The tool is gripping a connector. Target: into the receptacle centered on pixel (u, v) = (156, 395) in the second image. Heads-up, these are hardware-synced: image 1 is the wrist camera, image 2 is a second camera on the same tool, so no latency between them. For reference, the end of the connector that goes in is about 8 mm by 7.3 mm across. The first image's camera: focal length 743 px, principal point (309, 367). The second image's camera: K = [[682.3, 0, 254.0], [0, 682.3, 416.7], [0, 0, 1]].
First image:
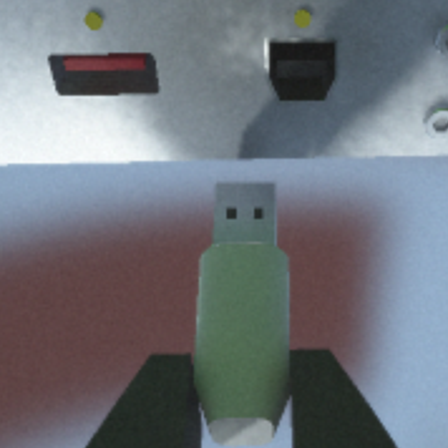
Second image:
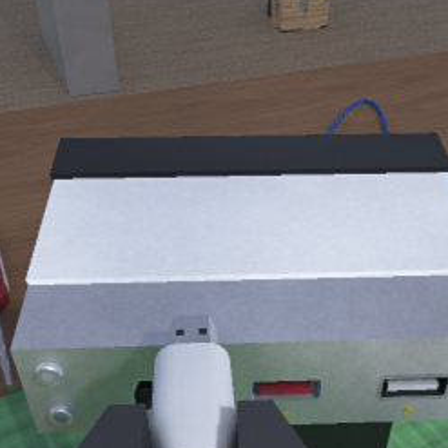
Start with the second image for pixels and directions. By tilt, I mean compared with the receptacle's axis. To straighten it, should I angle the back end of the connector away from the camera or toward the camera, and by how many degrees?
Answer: Away from the camera, 11 degrees
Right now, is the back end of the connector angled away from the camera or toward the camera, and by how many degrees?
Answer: Toward the camera, 11 degrees
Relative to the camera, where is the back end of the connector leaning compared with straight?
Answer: Toward the camera
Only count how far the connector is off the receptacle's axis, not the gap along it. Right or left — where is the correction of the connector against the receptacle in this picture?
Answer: Left
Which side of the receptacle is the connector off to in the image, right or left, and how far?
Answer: Right, 5.9 mm
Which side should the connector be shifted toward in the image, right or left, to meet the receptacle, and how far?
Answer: Left, 5.9 mm
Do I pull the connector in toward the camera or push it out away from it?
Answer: Push it out away from the camera, 17.6 mm.
